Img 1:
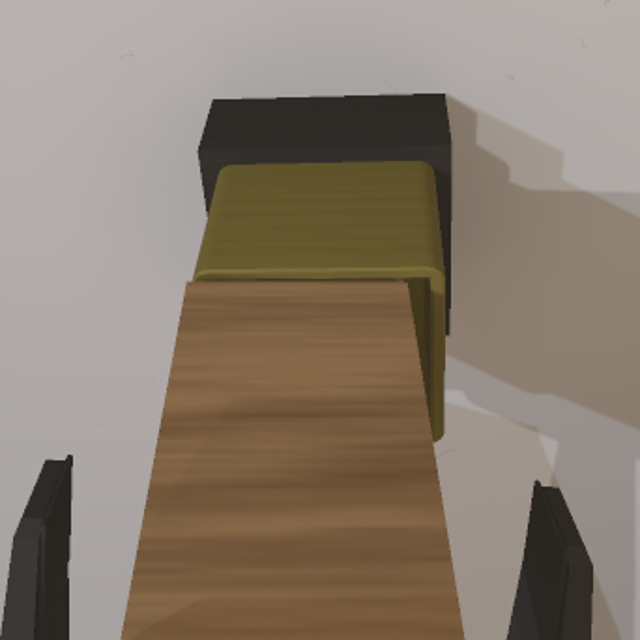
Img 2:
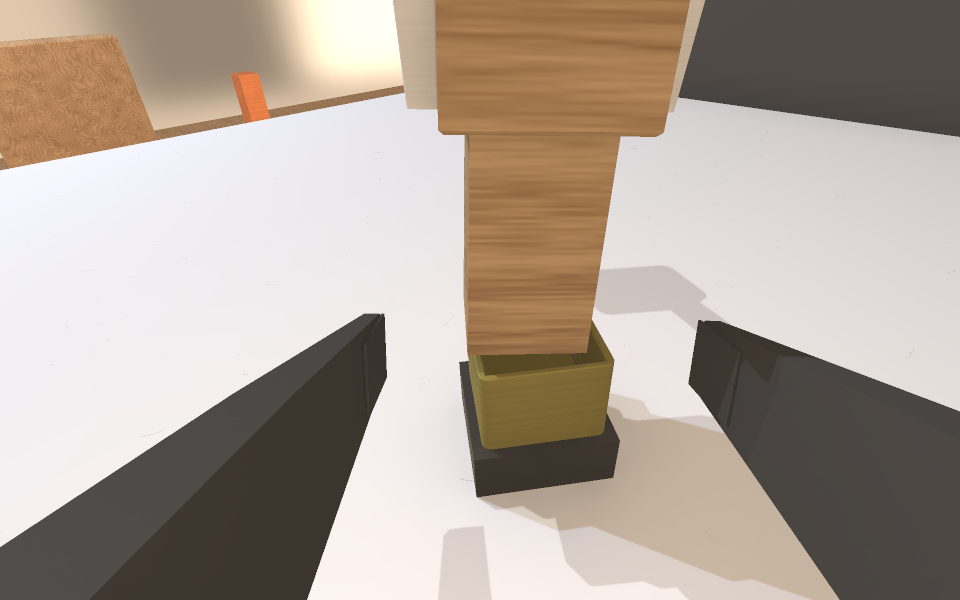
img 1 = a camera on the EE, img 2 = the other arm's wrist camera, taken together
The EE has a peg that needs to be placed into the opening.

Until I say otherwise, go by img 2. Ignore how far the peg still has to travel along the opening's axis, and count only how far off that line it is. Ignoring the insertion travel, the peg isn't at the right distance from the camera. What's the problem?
It's too far from the camera.
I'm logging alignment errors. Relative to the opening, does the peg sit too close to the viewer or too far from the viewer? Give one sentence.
It sits too far from the viewer.
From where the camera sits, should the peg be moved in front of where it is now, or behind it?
in front
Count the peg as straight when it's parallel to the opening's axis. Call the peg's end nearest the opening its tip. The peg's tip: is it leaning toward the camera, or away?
toward
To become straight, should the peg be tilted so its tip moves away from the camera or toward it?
It should be tilted so its tip moves away from the camera.
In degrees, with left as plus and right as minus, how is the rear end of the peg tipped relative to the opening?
-3°
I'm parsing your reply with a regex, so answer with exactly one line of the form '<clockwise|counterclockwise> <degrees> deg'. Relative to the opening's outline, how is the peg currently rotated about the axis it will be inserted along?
clockwise 4 deg
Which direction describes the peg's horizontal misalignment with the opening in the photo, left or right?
Left
